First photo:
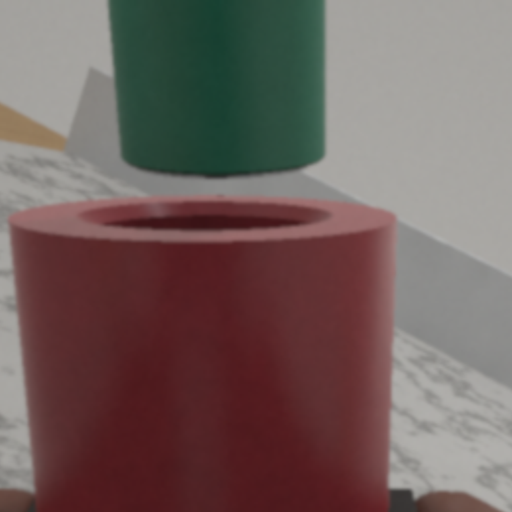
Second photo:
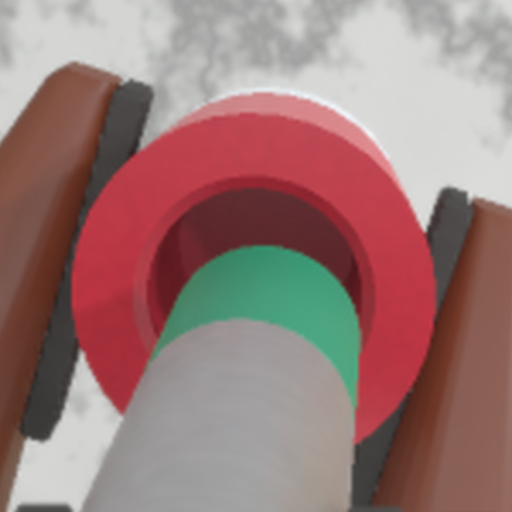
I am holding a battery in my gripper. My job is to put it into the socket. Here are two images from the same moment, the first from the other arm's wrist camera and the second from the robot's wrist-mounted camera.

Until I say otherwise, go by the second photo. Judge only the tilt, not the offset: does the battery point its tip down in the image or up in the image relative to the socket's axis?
Up
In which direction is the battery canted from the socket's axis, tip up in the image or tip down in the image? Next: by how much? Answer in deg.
5° up
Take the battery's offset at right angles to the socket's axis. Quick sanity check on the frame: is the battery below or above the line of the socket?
Below
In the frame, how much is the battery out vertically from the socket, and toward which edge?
1.8 mm, toward the bottom edge
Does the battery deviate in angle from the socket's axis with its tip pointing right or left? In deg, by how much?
2° right
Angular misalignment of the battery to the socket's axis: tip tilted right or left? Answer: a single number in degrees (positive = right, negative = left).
2
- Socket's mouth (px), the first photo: (206, 214)
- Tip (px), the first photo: (224, 162)
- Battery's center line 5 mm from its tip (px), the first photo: (220, 58)
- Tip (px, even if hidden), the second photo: (265, 337)
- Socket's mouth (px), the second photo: (254, 298)
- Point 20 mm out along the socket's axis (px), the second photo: (239, 365)
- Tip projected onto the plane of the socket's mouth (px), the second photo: (266, 329)
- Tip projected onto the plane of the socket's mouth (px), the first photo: (226, 217)
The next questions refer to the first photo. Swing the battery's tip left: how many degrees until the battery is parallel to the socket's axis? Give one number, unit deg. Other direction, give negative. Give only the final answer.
1
